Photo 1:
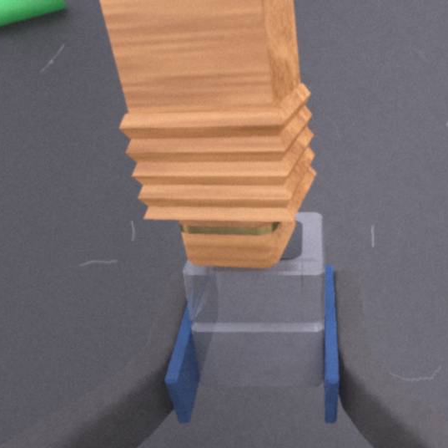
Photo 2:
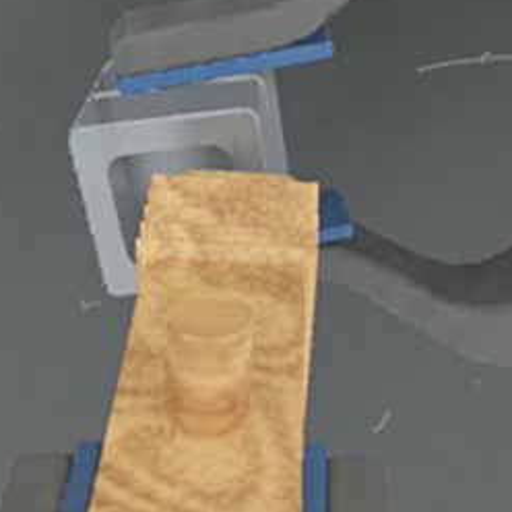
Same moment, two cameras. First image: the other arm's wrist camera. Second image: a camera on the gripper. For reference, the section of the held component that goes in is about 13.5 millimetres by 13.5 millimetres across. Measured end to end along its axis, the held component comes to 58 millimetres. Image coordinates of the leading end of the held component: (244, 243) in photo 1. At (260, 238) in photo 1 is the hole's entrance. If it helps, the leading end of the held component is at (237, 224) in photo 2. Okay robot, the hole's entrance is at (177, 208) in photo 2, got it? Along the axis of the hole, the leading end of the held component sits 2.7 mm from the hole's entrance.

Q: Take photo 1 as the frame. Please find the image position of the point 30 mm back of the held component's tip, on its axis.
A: (209, 24)
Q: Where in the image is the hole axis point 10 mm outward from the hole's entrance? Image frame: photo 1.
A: (257, 181)
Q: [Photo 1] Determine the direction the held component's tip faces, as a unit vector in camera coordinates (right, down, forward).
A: [0.08, 0.89, 0.45]
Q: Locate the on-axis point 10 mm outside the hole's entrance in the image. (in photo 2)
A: (165, 250)
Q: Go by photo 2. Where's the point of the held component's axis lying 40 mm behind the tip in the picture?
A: (208, 482)
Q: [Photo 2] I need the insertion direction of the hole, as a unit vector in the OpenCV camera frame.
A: [0.06, -0.54, 0.84]
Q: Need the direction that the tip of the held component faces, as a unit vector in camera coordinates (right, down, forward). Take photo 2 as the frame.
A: [0.04, -0.60, 0.80]
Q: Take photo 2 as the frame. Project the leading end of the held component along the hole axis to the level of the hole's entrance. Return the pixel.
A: (239, 213)
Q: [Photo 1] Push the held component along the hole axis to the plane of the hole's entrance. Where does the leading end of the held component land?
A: (246, 259)
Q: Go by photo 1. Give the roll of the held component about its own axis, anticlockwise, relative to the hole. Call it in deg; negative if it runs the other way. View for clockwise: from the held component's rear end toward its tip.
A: -11
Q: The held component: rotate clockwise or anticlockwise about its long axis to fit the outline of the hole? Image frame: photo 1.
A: Anticlockwise
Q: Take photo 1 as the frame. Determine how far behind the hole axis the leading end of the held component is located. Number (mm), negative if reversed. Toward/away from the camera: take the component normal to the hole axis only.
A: -6.4
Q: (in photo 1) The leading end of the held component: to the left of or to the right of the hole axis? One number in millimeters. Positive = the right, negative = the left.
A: -2.4
